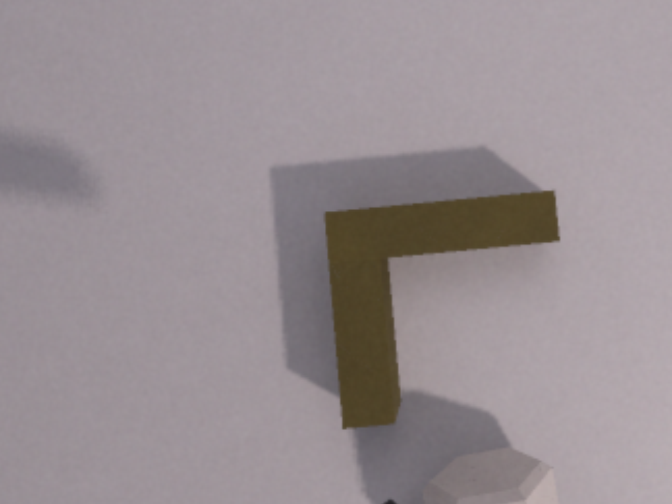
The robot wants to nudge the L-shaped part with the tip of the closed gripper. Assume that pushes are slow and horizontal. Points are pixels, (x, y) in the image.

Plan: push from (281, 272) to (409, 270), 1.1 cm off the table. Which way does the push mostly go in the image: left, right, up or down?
right

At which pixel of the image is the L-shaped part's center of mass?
(411, 270)

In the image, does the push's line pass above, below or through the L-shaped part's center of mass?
Through it

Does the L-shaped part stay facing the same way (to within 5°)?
Yes.
